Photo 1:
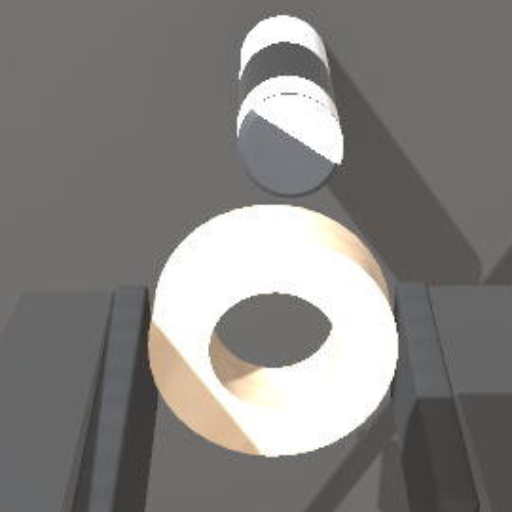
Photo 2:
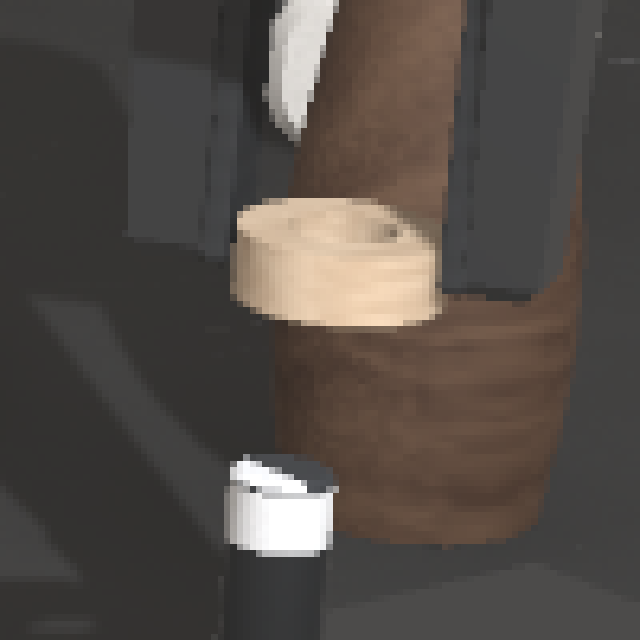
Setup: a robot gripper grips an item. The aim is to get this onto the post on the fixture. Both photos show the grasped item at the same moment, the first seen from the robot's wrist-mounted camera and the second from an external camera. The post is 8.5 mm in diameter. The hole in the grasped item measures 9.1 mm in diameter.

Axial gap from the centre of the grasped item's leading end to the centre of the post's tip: 12.1 mm
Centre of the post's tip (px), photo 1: (290, 149)
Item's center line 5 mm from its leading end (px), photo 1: (274, 345)
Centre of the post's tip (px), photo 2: (283, 468)

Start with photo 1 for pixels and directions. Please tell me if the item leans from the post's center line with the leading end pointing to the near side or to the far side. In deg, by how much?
0°
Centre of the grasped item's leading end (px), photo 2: (338, 299)
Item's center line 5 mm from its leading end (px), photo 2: (343, 239)
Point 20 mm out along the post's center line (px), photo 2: (302, 229)
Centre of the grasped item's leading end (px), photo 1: (273, 314)
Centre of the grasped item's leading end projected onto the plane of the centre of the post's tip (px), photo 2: (326, 442)
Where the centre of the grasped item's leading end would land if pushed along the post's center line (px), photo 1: (271, 249)
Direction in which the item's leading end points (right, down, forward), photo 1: [-0.09, -0.52, 0.85]
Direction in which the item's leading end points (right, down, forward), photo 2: [-0.07, 0.94, 0.33]

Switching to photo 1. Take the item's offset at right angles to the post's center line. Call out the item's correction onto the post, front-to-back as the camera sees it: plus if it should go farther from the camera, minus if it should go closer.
-8.5 mm

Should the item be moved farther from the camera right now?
No
